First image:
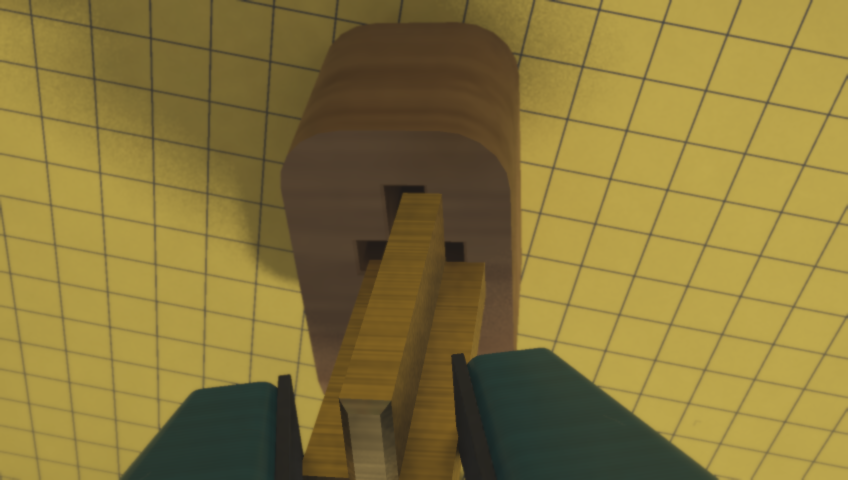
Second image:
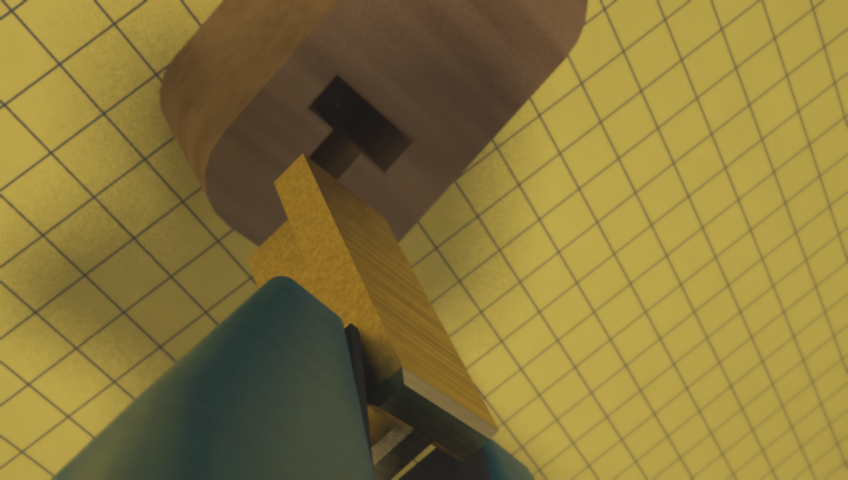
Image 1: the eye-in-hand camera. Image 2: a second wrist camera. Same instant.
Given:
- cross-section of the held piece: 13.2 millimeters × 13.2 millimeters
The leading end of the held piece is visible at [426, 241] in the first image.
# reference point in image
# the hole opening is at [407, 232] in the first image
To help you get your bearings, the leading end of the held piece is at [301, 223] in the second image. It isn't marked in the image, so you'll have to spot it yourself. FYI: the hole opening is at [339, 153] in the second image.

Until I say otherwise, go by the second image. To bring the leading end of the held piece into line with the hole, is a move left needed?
No
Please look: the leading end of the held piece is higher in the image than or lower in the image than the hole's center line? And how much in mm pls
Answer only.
Lower, 2.2 mm
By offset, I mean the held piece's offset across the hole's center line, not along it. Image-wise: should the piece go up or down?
Up
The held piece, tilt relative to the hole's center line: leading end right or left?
Right
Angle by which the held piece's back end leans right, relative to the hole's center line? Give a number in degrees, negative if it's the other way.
-5
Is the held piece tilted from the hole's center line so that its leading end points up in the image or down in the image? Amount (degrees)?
Up, 5 degrees
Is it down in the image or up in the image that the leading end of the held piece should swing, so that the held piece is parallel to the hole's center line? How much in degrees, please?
Down, 5 degrees
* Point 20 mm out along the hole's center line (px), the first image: [385, 342]
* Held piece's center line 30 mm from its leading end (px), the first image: [382, 417]
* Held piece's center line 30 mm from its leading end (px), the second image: [377, 407]
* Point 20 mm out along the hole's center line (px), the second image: [401, 226]
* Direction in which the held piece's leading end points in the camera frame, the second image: [-0.32, -0.55, 0.77]
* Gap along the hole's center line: 11.4 mm
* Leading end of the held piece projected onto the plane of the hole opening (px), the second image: [272, 181]
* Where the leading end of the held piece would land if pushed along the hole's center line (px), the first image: [436, 183]
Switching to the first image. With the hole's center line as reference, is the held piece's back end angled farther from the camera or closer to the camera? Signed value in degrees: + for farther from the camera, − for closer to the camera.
-7
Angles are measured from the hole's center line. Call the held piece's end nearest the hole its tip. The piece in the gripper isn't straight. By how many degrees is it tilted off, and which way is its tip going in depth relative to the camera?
7°, tip away from the camera
